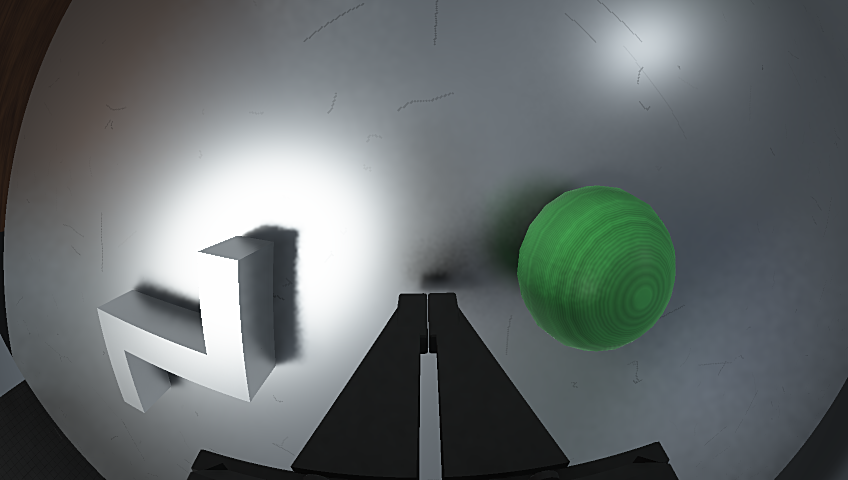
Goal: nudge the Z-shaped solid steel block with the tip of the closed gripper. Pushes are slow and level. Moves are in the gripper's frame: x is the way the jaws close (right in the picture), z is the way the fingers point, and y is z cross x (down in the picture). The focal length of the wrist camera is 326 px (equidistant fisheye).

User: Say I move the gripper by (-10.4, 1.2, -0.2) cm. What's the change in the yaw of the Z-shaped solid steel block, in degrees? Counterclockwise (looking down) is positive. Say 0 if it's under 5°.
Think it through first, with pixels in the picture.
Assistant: The push goes from (427, 301) to (192, 319).
In the picture, it goes mostly left.
The center of mass is at (177, 338).
The push's line passes above the center of mass.
Pushing left, above the center of mass, turns it counterclockwise.
Answer: 10
